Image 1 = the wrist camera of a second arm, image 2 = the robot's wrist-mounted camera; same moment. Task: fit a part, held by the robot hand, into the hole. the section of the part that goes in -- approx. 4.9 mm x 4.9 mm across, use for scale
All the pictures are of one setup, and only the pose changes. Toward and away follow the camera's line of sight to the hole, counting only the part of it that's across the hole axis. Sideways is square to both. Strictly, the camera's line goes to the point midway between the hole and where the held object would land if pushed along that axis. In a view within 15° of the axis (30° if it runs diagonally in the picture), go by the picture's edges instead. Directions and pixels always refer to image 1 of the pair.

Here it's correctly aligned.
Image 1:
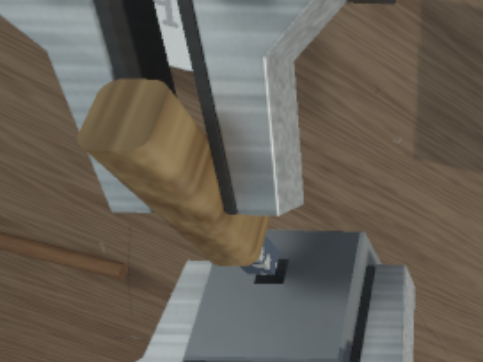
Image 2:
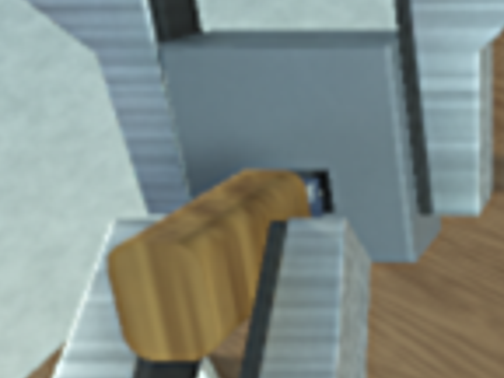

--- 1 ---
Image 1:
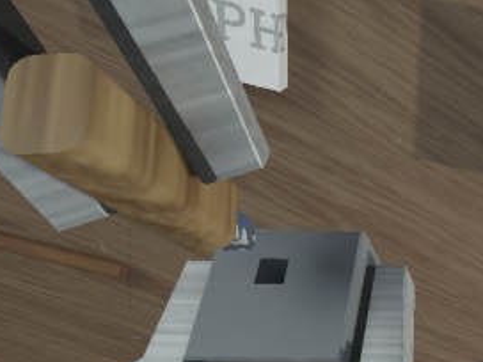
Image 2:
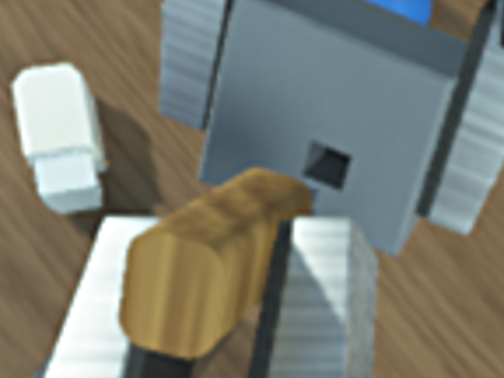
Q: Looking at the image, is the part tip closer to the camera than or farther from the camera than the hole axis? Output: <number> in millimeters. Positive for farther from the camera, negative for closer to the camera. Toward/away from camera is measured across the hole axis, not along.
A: 0.1
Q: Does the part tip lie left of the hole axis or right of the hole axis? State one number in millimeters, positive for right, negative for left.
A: 0.2
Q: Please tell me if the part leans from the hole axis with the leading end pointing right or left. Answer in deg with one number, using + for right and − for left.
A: 7.7
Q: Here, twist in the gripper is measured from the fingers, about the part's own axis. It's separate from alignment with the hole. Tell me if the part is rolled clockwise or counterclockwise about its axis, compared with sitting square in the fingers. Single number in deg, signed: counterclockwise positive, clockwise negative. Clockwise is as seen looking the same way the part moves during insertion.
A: -17.9

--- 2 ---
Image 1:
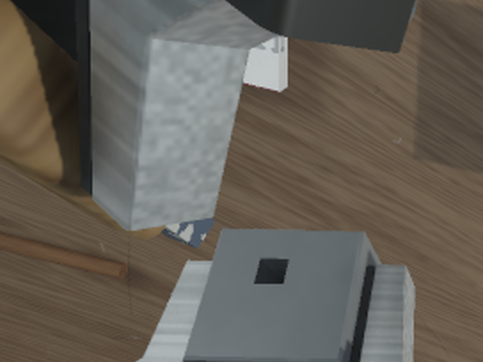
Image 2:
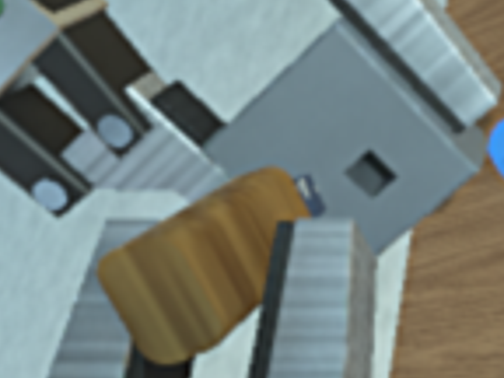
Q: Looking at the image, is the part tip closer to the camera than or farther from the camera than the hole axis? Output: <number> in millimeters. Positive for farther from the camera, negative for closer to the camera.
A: -3.5
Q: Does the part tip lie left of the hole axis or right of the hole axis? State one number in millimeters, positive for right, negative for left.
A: -4.3
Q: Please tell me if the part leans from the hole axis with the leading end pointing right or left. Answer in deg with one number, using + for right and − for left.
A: 4.2
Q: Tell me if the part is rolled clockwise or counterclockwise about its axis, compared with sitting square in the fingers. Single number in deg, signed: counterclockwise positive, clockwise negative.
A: 18.7
